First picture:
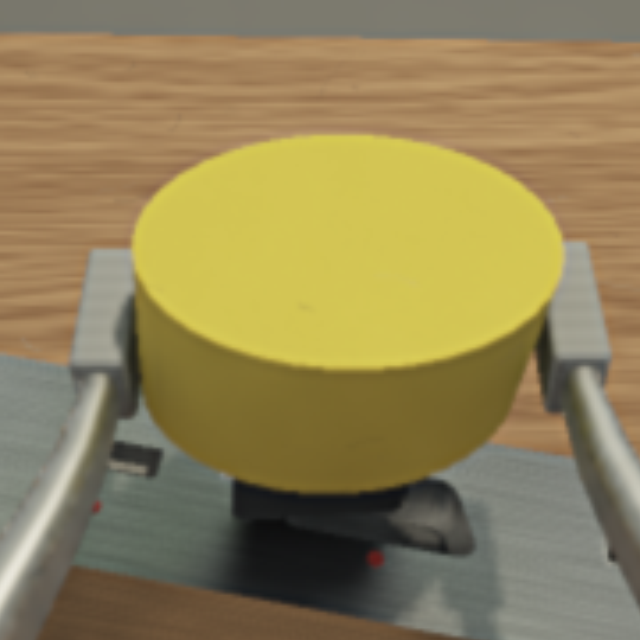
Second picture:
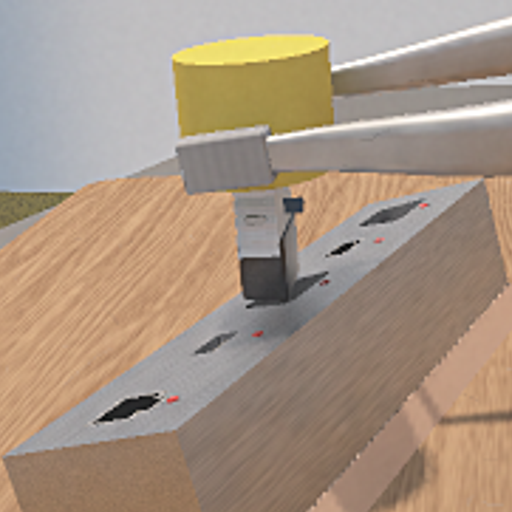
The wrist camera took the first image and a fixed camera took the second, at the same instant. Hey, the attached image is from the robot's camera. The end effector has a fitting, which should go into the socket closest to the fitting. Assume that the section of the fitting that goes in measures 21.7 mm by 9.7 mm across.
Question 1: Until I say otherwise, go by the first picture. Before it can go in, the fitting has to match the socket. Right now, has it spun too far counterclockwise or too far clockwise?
counterclockwise

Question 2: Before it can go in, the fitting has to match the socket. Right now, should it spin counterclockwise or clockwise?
clockwise

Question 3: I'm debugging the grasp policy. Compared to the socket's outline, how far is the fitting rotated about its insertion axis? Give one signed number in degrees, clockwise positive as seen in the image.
-15°

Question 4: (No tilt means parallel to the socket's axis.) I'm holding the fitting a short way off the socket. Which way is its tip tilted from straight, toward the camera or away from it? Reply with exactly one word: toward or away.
away

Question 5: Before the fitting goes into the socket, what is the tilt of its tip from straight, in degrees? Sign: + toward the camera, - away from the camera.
-12°

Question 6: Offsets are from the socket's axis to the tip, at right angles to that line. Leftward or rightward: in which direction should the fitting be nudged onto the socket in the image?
Rightward

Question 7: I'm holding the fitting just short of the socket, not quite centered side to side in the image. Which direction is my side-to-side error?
Leftward.

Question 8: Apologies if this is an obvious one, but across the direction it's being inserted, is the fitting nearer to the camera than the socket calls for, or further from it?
nearer

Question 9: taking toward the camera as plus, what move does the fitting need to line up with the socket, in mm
-1.6 mm

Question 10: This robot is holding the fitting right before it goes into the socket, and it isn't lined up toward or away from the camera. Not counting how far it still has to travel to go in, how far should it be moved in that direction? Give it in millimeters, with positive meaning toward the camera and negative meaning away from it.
-1.6 mm
